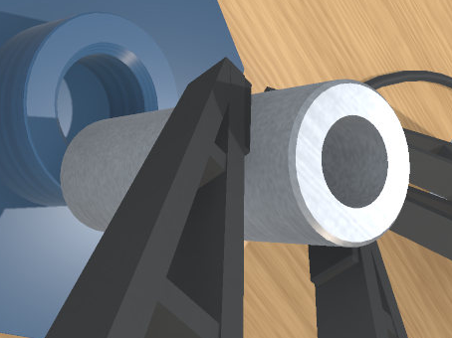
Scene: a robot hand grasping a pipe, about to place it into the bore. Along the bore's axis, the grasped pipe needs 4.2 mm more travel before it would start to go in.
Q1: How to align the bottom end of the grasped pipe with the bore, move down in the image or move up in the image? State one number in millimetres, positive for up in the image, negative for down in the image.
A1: 13.5
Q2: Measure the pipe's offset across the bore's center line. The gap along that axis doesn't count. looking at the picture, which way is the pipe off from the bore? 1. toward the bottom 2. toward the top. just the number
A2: 1
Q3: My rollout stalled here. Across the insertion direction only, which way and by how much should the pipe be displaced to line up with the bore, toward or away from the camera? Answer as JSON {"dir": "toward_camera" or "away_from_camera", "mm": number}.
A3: {"dir": "away_from_camera", "mm": 3.9}
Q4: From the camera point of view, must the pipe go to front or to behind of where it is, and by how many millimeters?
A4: To behind, 3.9 mm
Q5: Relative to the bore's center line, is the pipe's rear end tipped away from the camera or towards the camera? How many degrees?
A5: 11 degrees towards
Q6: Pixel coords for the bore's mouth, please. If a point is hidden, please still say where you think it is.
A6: x=109, y=106
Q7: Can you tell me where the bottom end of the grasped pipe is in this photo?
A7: x=112, y=174
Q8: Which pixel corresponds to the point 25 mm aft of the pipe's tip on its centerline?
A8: x=181, y=170
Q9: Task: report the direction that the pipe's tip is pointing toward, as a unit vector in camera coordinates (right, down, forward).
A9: [-0.61, 0.17, 0.77]
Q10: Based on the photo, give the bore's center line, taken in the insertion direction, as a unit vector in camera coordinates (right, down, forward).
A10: [-0.75, 0.16, 0.64]
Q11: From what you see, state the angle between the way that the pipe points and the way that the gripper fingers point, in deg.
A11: 52
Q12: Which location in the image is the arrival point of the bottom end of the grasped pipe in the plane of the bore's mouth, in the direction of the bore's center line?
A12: x=99, y=175
